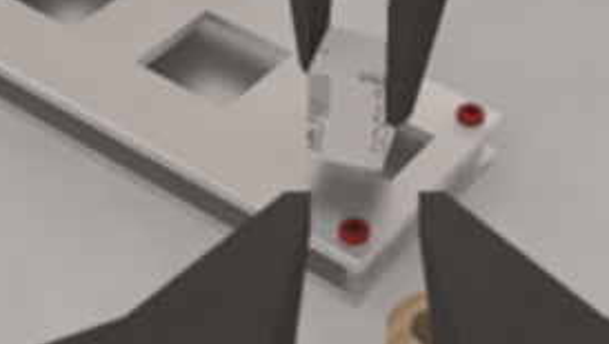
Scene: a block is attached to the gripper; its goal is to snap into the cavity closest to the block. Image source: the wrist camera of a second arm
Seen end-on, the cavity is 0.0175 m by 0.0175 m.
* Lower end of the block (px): [352, 139]
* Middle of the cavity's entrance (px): [377, 140]
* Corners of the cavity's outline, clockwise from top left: [318, 144], [366, 101], [435, 136], [389, 182]
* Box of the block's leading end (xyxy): [306, 109, 397, 171]
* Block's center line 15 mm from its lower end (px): [356, 79]
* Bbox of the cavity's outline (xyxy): [318, 101, 435, 182]
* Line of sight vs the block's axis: 49.4°
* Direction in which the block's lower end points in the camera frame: [-0.05, 0.72, 0.70]
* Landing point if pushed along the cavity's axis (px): [349, 166]
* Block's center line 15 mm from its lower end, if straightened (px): [358, 81]
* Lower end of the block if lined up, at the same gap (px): [380, 113]
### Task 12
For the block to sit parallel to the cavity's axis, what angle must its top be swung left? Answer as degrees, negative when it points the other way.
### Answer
-1.8
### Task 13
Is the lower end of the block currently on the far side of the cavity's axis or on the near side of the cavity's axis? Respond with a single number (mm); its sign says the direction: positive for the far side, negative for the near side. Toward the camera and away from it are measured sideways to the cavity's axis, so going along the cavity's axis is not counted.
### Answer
-8.8
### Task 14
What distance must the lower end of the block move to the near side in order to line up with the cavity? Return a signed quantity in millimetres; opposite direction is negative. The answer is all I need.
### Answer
-8.8
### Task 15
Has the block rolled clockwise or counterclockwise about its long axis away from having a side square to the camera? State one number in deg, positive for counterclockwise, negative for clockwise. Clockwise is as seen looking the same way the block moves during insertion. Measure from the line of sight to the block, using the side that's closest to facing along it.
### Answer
-12.1
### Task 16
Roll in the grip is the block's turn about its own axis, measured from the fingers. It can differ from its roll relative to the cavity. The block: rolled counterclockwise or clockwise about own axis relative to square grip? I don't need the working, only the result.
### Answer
Counterclockwise
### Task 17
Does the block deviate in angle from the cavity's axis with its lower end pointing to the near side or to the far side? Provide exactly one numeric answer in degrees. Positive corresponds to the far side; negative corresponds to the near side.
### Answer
-1.2
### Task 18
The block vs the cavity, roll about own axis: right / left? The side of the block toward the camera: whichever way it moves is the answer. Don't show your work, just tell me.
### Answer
Right
